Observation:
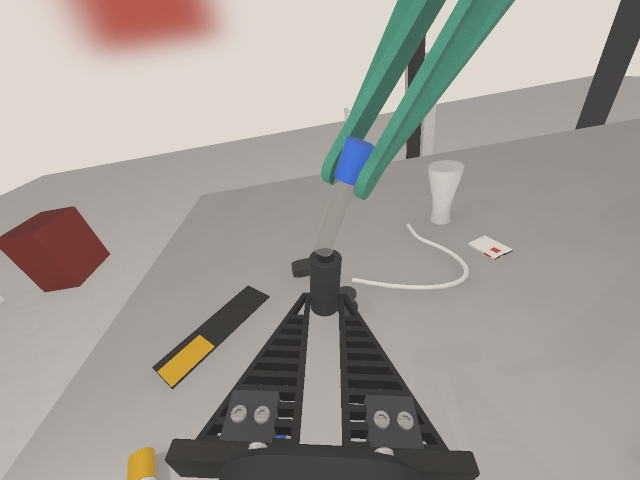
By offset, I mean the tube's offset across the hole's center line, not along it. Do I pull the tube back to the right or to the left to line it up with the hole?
right
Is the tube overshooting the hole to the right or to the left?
left
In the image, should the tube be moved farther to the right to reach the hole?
Yes
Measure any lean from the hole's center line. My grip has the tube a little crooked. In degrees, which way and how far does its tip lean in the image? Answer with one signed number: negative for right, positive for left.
15.4°
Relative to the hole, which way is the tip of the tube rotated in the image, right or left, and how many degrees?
Left, 15.4 degrees
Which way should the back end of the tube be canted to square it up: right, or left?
It should be canted left.
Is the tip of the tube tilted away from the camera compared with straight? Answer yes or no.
no
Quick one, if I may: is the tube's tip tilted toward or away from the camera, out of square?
Toward
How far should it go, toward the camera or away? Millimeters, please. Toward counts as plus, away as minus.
-16 mm
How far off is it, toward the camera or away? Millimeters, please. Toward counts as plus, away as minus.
+16 mm
